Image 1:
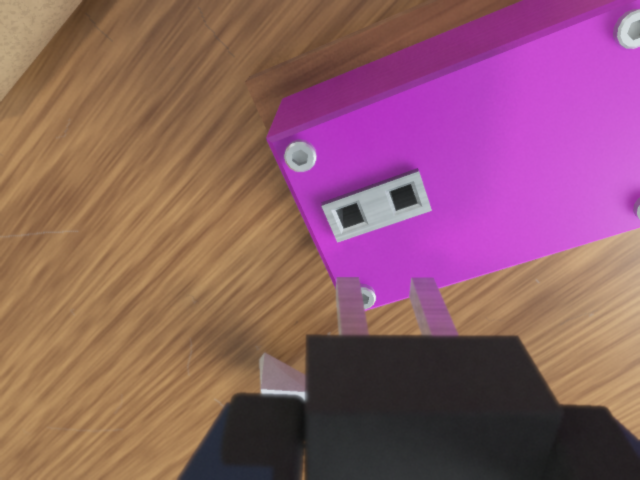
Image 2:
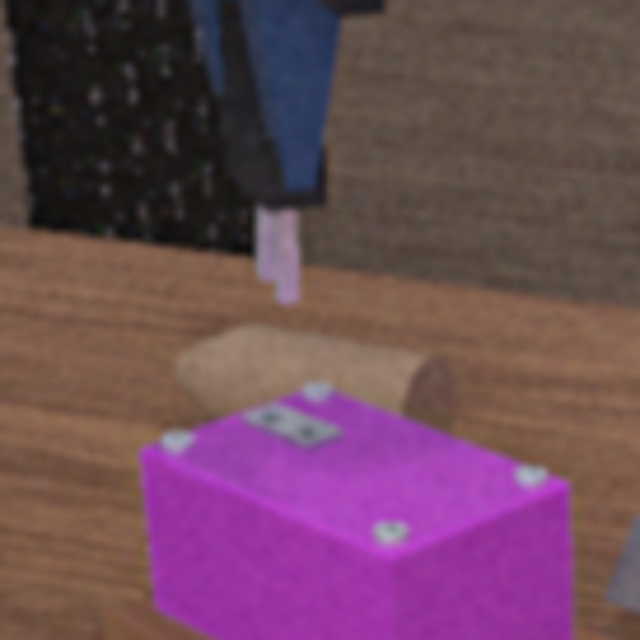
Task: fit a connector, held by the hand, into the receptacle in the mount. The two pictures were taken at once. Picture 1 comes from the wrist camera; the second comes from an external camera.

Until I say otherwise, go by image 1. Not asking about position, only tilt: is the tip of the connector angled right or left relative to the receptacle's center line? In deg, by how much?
Left, 3°
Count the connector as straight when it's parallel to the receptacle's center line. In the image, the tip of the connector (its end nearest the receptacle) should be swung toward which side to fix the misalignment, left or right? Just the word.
right
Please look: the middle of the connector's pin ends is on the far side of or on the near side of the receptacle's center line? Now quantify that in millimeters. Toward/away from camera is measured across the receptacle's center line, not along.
0 mm
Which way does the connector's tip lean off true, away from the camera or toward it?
Away
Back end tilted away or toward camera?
toward
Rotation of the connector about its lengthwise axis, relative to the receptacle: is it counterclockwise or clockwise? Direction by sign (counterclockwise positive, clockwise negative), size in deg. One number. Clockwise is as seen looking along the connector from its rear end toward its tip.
-23
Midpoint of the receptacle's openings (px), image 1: (376, 208)
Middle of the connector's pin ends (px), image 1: (384, 286)
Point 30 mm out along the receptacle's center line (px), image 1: (390, 287)
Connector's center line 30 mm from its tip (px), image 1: (421, 434)
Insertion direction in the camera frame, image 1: [0.03, -0.48, 0.88]
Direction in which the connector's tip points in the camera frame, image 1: [-0.02, -0.44, 0.90]
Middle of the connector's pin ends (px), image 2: (278, 288)
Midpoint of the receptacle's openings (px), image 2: (291, 423)
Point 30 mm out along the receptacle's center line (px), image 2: (281, 284)
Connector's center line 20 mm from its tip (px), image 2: (276, 193)
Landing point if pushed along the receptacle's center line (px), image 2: (287, 422)
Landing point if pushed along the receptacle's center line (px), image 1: (372, 210)
